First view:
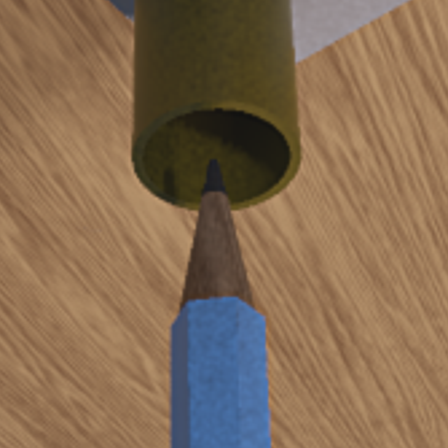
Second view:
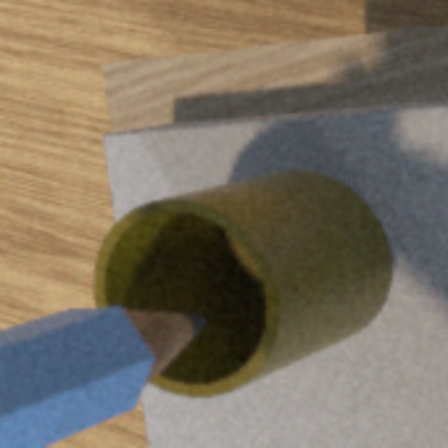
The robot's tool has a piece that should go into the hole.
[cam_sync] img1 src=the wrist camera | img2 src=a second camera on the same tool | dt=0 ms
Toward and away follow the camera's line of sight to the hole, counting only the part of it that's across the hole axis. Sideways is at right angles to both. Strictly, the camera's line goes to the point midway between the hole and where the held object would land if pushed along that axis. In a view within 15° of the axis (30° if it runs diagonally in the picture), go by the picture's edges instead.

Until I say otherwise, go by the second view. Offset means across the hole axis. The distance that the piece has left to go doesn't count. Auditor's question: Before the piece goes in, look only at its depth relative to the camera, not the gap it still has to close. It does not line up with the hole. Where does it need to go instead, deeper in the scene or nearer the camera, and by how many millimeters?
Deeper in the scene, 2.5 mm

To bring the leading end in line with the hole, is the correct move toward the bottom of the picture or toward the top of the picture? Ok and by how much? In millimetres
Up, 2.8 mm
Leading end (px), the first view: [213, 161]
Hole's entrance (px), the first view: [216, 159]
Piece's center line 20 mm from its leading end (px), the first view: [216, 298]
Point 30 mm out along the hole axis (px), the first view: [221, 363]
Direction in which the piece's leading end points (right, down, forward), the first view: [-0.01, -0.85, 0.53]
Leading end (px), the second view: [200, 320]
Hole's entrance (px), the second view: [183, 297]
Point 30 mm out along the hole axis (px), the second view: [53, 341]
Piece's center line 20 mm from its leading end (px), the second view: [117, 351]
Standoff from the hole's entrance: 3.6 mm
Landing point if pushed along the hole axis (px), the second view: [214, 315]
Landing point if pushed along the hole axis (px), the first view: [213, 139]
